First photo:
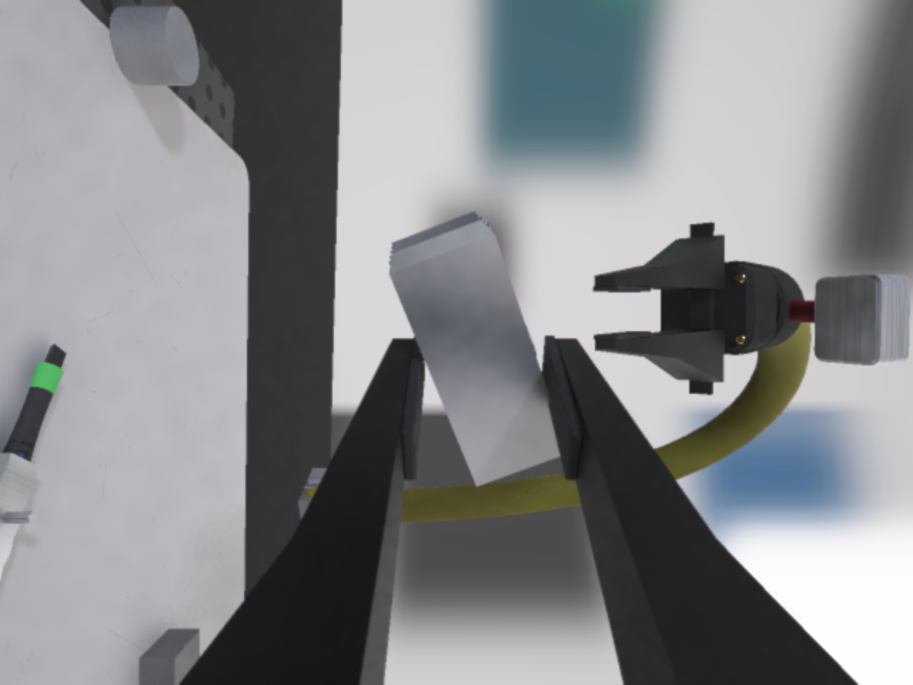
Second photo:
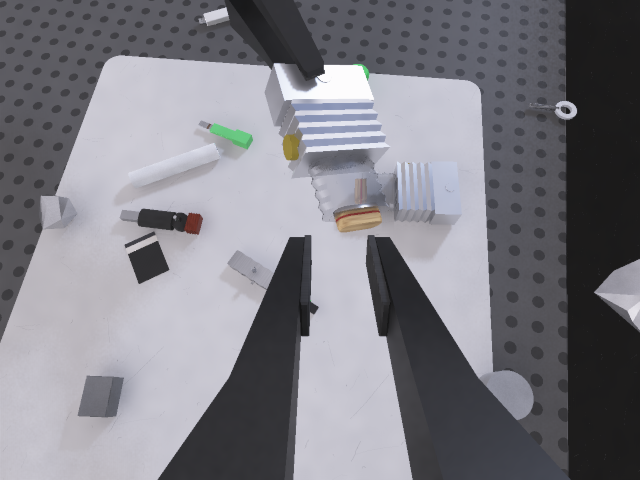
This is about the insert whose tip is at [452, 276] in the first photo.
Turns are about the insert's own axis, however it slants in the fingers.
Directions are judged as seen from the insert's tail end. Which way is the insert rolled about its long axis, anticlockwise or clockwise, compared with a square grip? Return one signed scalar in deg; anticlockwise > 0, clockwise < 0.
20
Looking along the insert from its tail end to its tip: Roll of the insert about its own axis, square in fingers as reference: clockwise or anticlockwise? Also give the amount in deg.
anticlockwise, 20°
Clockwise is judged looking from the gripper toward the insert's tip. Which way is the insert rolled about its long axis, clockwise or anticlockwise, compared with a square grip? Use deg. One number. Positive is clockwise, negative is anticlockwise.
-20
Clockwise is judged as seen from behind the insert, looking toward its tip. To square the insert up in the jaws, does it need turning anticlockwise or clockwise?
clockwise
